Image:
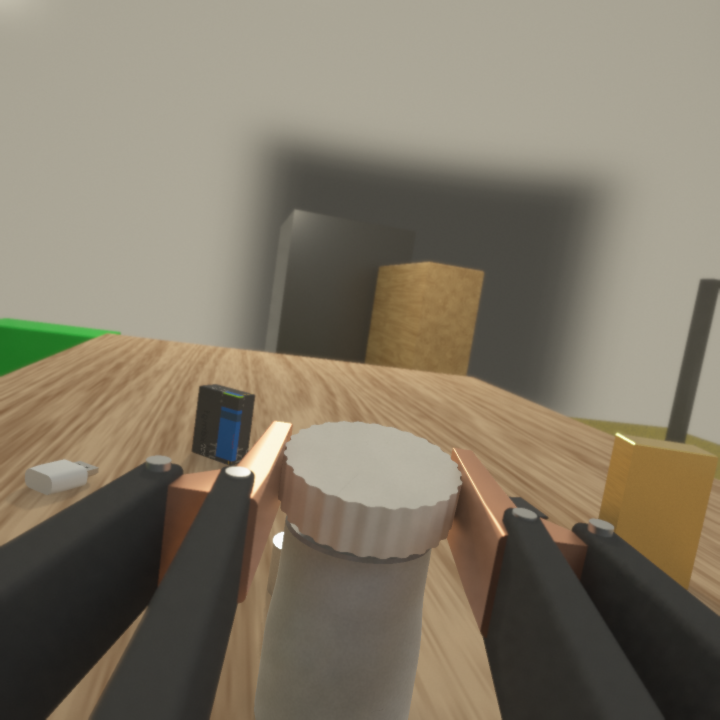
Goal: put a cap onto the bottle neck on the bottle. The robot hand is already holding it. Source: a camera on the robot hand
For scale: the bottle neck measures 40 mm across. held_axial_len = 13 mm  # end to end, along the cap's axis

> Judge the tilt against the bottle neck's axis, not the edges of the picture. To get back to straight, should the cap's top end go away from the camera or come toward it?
Away
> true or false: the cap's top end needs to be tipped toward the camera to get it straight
false
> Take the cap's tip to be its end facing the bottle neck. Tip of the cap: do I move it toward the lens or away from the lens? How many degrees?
Toward the lens, 10°
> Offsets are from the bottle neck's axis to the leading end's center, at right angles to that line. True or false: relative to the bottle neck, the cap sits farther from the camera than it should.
False
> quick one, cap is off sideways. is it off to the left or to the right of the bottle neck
to the right
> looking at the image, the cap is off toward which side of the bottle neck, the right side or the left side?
the right side
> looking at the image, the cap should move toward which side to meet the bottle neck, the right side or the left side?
the left side
